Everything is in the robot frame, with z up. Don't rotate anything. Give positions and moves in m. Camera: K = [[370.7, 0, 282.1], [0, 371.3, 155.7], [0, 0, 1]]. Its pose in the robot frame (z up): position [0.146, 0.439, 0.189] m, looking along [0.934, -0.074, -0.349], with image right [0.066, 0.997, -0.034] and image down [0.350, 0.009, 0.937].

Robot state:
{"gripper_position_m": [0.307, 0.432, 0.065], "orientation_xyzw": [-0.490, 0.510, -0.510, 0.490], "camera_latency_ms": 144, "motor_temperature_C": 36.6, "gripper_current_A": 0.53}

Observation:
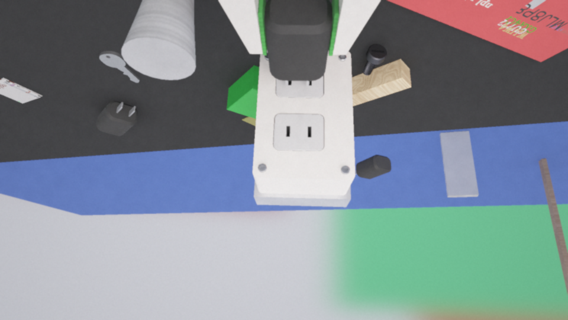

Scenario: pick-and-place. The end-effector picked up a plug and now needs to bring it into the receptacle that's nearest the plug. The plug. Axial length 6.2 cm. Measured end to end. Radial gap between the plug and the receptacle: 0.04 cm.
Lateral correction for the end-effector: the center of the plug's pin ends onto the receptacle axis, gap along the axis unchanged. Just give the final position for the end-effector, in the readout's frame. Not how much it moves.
[0.307, 0.434, 0.062]
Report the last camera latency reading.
144 ms
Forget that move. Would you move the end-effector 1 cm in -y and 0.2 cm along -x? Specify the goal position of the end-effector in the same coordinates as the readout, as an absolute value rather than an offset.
[0.305, 0.422, 0.065]
